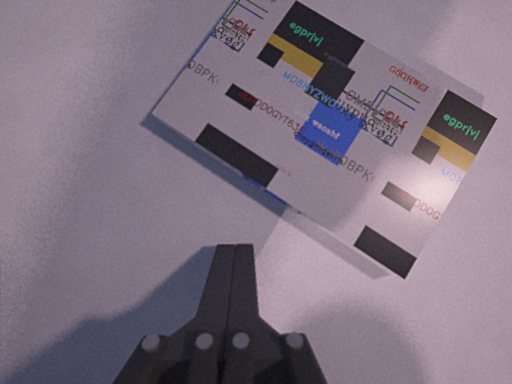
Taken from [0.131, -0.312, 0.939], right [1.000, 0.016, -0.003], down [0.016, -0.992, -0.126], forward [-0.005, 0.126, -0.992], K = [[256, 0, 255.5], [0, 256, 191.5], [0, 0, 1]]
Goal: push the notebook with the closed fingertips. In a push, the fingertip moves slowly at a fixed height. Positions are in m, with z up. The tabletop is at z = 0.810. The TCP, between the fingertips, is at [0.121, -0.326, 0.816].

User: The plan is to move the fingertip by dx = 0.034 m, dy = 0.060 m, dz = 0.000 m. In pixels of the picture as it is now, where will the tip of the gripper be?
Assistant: [307, 134]

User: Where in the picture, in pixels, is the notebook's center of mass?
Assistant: [320, 120]

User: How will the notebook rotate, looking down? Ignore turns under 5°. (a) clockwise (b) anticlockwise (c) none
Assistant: c

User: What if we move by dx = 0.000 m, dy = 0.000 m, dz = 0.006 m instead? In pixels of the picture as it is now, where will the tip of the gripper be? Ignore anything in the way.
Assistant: [235, 257]

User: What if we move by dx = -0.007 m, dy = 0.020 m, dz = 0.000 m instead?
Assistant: [221, 213]

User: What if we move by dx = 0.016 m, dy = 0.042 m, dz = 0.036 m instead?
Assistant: [277, 145]
